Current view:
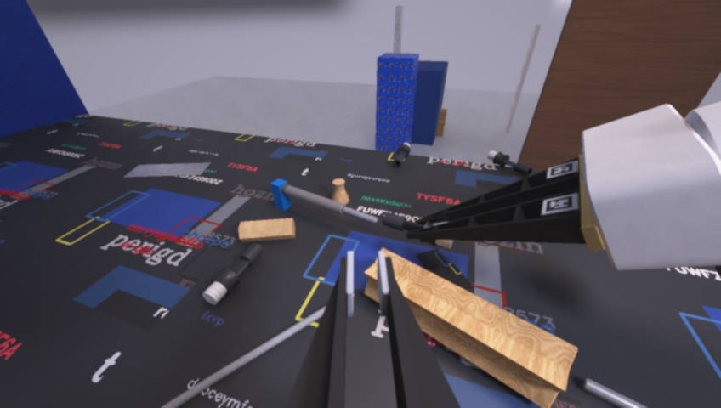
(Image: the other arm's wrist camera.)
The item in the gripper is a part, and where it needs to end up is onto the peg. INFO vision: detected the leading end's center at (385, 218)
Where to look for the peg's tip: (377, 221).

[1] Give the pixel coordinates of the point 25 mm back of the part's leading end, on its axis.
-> (411, 227)
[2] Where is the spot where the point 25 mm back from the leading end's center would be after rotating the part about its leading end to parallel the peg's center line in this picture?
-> (411, 227)
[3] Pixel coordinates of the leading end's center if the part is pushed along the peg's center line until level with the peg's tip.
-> (377, 215)
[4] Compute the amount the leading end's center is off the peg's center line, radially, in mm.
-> 6.9
